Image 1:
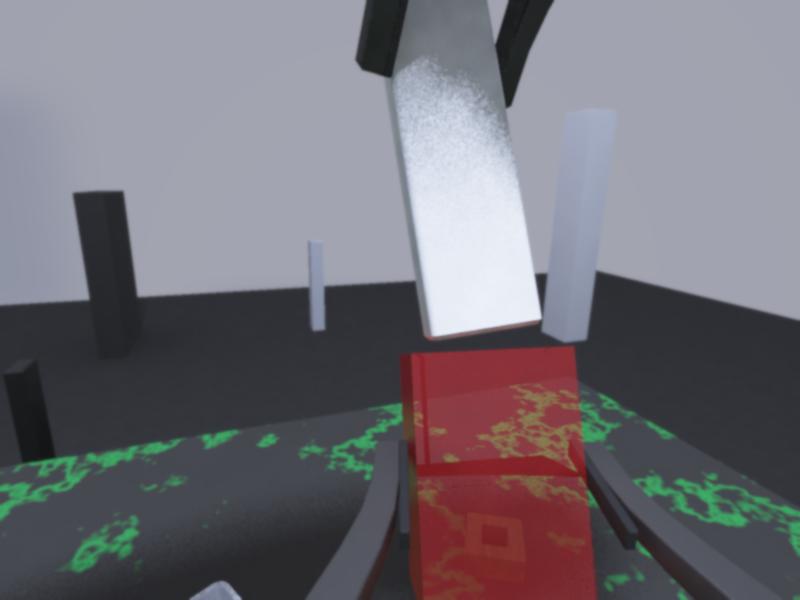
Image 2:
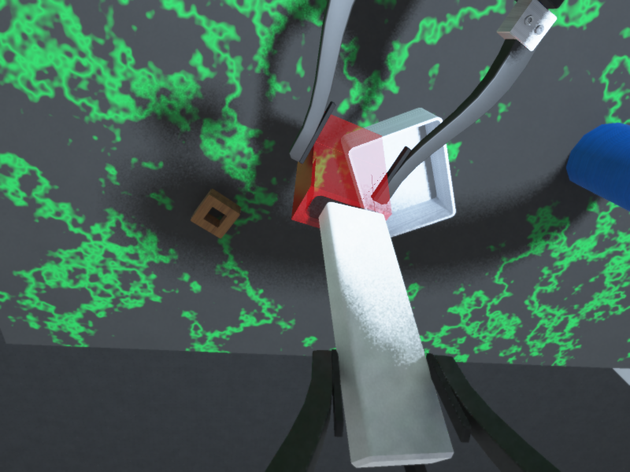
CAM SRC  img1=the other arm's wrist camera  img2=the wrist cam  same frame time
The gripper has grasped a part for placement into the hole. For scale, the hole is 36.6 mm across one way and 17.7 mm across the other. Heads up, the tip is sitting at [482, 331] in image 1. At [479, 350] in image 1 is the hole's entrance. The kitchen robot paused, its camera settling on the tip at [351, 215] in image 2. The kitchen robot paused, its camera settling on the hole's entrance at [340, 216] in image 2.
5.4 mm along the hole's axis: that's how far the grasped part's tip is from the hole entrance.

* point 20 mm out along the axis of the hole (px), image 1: [475, 287]
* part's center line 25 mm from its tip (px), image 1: [468, 247]
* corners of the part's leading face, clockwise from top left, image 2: [329, 201], [381, 214], [371, 227], [320, 216]
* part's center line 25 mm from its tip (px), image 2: [359, 254]
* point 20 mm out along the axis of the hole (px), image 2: [340, 246]
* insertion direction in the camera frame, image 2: [0.04, -0.78, 0.62]
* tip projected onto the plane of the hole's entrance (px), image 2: [350, 207]
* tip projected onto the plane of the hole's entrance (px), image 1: [483, 350]
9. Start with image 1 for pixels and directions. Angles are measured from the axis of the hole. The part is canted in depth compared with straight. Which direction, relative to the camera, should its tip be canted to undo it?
Toward the camera
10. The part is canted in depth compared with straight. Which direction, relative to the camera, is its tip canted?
Away from the camera
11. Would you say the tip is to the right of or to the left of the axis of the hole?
right
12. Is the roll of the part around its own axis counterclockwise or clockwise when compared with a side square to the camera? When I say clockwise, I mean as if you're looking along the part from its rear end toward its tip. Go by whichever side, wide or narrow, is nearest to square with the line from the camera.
counterclockwise
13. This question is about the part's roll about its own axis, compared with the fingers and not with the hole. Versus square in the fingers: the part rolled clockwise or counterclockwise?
clockwise
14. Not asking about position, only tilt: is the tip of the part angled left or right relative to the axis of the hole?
right
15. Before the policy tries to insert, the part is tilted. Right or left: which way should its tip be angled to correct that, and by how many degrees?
Left, 5 degrees
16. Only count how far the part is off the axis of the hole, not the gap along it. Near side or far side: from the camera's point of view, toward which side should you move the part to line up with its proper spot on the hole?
Far side
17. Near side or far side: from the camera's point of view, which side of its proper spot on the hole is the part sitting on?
Near side
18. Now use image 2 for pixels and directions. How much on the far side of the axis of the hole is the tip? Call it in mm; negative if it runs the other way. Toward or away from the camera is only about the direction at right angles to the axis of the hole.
-7.2
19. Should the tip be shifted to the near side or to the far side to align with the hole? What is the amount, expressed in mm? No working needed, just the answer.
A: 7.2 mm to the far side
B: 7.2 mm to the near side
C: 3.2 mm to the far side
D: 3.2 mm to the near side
A
